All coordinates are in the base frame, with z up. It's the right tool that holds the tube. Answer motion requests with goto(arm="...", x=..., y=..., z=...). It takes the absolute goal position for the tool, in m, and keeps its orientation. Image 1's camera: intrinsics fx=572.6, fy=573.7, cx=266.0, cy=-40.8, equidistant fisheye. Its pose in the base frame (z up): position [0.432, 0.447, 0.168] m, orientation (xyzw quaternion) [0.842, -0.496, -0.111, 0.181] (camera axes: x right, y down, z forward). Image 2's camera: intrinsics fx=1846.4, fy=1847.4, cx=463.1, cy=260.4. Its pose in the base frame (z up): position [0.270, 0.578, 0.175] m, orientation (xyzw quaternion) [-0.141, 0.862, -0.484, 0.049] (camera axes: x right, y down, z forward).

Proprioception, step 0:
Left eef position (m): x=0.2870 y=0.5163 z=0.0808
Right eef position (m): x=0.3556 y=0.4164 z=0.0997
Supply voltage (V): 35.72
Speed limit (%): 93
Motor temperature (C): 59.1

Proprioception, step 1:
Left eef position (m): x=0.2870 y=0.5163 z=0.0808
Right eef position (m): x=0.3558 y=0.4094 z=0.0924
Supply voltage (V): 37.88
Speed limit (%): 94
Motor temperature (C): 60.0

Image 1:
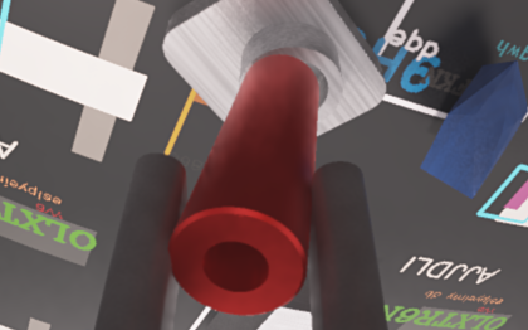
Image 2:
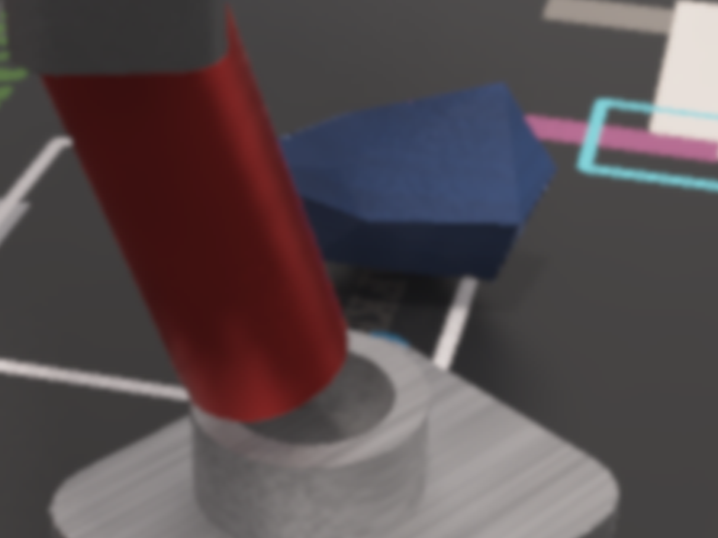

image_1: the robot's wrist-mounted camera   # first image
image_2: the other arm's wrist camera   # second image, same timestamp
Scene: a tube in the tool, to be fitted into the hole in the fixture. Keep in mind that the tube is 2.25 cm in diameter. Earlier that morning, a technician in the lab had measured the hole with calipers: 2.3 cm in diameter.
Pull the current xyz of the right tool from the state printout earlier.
x=0.3558 y=0.4094 z=0.0924

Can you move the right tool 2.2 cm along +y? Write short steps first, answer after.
Now at x=0.3558 y=0.4094 z=0.0924
Move by x=0.0000 y=0.0220 z=0.0000
x: 0.3558 + 0.0000 = 0.3558
y: 0.4094 + 0.0220 = 0.4314
z: 0.0924 + 0.0000 = 0.0924
Final answer: goto(arm="right", x=0.3558, y=0.4314, z=0.0924)

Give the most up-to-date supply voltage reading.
37.88 V

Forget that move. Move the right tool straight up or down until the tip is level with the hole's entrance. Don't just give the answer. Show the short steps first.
Now at x=0.3558 y=0.4094 z=0.0924
Move by x=0.0000 y=0.0000 z=-0.0088
x: 0.3558 + 0.0000 = 0.3558
y: 0.4094 + 0.0000 = 0.4094
z: 0.0924 - 0.0088 = 0.0836
Final answer: goto(arm="right", x=0.3558, y=0.4094, z=0.0836)
